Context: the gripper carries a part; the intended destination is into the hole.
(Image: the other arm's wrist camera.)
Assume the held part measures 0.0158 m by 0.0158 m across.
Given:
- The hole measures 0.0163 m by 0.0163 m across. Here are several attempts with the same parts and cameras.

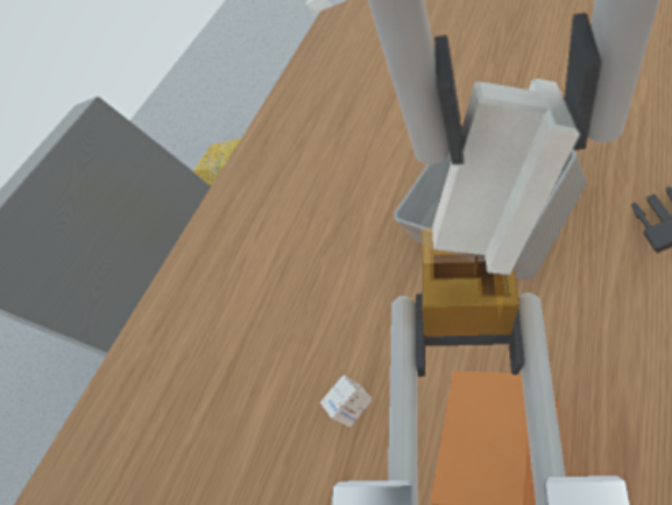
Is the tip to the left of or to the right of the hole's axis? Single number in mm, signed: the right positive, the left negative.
-0.2
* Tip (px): (468, 244)

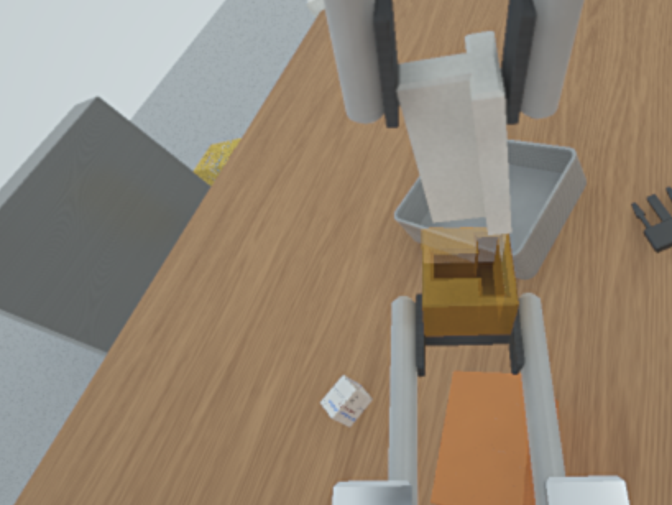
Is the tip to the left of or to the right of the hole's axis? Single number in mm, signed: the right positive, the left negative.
-0.5
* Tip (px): (469, 208)

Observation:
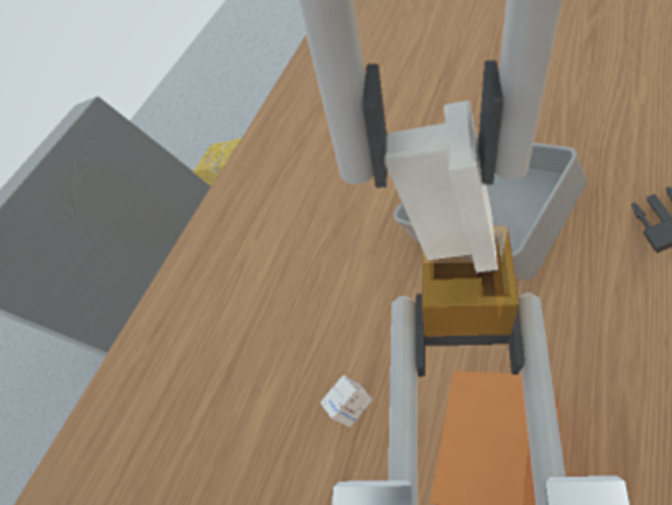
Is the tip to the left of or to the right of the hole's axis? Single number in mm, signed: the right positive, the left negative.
-1.9
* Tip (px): (460, 245)

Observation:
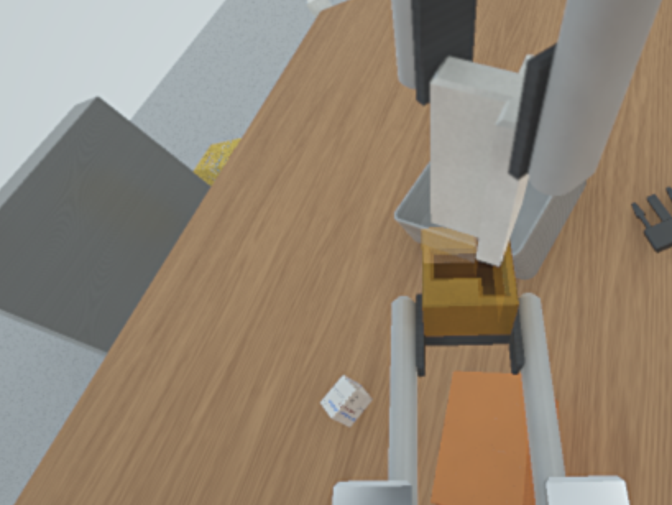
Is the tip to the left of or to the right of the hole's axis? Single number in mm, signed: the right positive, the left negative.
0.4
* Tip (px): (472, 223)

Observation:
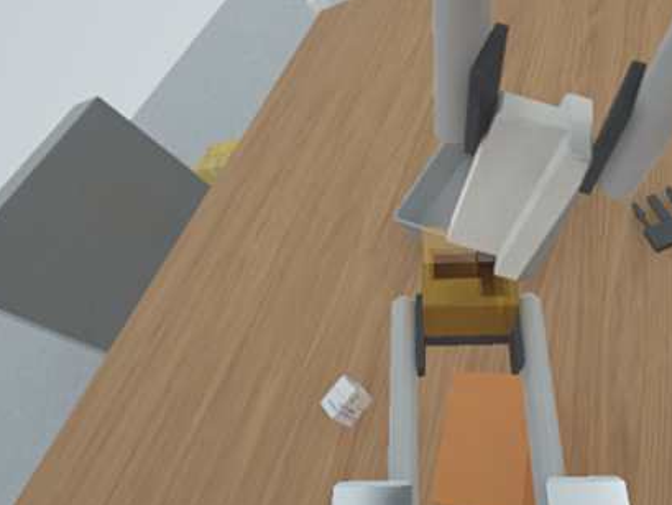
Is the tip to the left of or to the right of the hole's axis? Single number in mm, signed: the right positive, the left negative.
3.1
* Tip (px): (483, 241)

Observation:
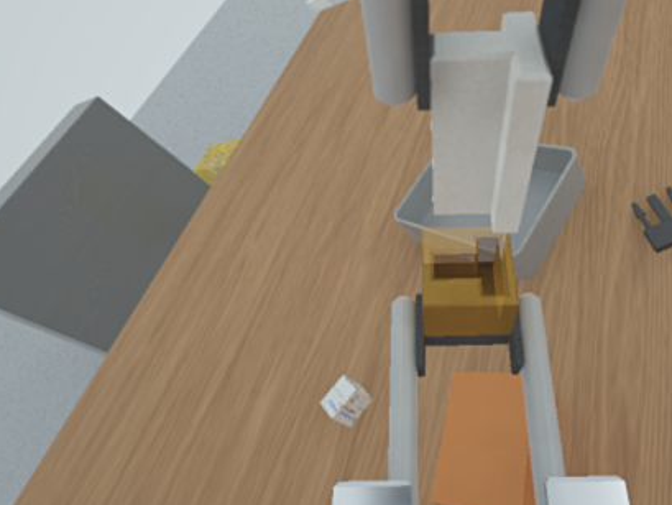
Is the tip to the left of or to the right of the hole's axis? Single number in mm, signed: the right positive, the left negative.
0.0
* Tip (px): (472, 203)

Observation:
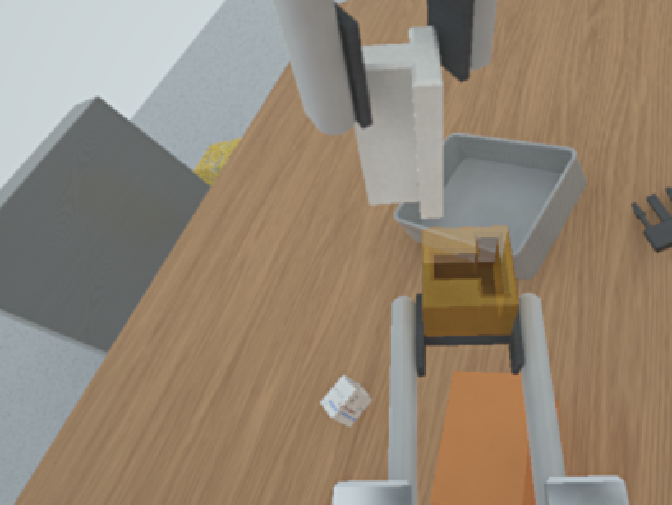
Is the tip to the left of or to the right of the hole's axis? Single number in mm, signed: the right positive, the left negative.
-14.5
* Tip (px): (404, 193)

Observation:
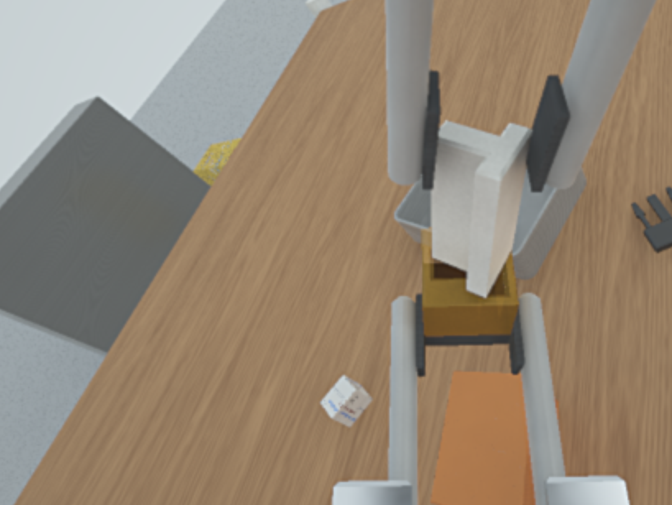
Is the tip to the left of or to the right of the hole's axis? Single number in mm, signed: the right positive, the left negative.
0.0
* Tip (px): (468, 261)
